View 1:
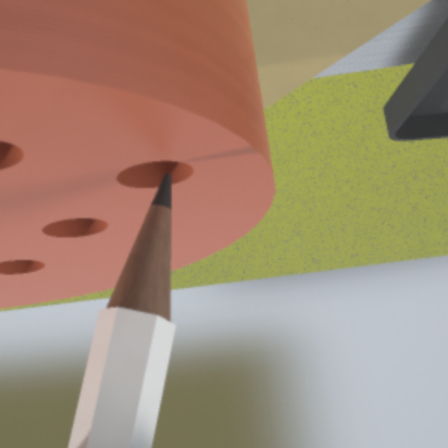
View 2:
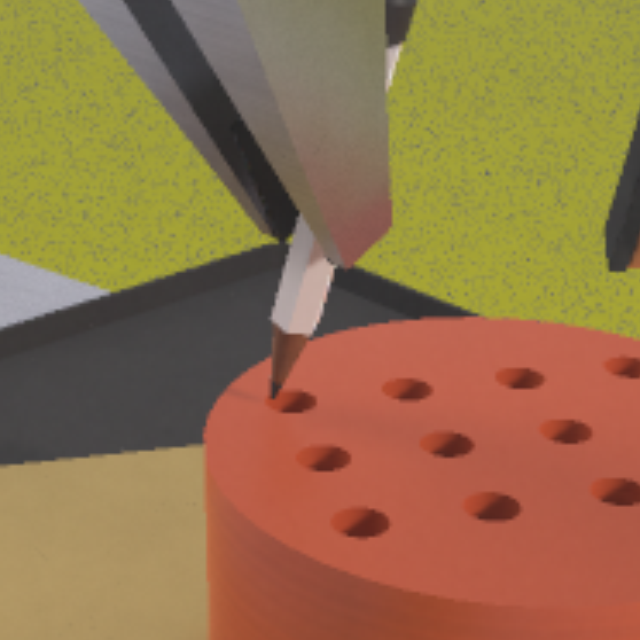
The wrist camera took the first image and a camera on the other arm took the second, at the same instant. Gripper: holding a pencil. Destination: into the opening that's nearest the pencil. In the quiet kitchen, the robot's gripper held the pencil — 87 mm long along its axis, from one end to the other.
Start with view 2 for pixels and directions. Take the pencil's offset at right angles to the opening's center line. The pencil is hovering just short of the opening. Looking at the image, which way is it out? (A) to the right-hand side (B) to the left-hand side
B
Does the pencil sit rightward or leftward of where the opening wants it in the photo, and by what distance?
Leftward, 3.8 mm
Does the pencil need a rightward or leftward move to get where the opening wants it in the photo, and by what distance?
Rightward, 3.8 mm
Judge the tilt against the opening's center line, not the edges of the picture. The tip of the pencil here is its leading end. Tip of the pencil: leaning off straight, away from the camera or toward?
Away
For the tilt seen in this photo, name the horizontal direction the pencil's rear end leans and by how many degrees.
Right, 13°
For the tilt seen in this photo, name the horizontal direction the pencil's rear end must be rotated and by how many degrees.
Left, 13°
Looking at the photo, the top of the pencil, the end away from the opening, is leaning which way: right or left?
right
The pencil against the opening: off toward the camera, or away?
toward the camera
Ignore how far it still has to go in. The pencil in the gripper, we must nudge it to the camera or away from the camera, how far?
Away from the camera, 1.6 mm.
